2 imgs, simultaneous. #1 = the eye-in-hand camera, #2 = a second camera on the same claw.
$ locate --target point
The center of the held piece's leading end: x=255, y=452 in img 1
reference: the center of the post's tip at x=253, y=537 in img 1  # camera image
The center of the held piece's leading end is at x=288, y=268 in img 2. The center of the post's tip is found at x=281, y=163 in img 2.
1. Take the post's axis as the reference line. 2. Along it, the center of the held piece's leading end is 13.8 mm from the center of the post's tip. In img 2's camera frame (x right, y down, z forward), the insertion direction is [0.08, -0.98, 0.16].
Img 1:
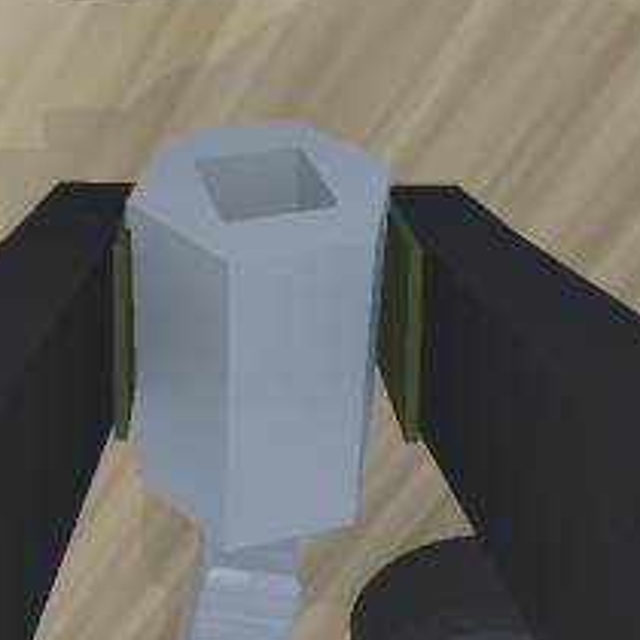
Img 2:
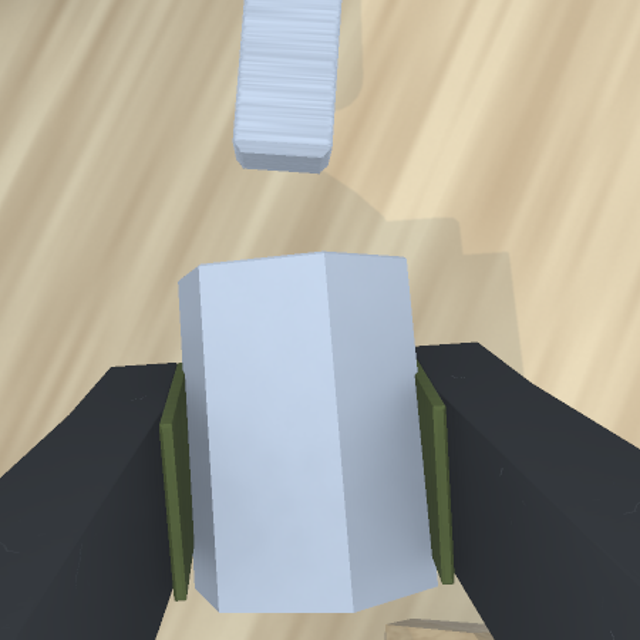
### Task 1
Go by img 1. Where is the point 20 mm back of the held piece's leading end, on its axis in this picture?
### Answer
x=259, y=325
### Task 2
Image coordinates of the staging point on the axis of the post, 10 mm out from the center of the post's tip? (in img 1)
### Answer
x=265, y=480
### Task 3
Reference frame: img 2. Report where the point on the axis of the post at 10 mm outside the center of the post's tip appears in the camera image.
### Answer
x=276, y=238
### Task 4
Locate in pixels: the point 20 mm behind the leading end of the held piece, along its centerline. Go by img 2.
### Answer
x=299, y=424
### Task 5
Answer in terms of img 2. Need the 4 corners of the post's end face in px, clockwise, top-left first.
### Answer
x=240, y=151, x=323, y=157, x=319, y=174, x=243, y=168
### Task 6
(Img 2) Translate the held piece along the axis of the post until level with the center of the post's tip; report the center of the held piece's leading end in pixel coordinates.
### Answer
x=295, y=165
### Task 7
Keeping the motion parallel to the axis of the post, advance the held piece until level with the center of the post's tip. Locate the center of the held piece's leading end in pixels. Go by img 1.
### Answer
x=238, y=532
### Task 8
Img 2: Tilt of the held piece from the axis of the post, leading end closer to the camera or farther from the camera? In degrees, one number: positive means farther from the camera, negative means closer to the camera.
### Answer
+1
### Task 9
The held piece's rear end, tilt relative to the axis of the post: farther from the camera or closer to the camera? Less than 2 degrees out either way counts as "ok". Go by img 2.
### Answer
ok
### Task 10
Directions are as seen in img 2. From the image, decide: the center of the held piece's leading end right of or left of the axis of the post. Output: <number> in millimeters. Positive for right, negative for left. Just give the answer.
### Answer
+1.9
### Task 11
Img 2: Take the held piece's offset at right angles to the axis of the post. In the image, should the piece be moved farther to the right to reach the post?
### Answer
No
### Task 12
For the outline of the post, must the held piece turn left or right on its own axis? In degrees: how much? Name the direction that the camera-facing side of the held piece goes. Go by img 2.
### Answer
15 degrees right
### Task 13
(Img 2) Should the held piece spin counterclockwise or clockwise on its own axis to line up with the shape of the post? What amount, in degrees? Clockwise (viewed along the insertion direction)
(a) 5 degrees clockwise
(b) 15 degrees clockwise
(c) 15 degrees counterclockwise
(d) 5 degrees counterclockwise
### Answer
b
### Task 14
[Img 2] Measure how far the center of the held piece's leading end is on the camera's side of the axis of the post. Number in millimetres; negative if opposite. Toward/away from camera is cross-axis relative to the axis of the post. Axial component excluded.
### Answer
-0.6
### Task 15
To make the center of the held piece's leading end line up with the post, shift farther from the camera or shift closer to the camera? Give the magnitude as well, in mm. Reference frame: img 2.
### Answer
0.6 mm closer
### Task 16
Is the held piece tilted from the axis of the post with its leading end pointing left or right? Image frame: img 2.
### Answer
left
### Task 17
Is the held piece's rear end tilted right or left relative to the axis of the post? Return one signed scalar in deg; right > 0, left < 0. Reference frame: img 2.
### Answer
+8
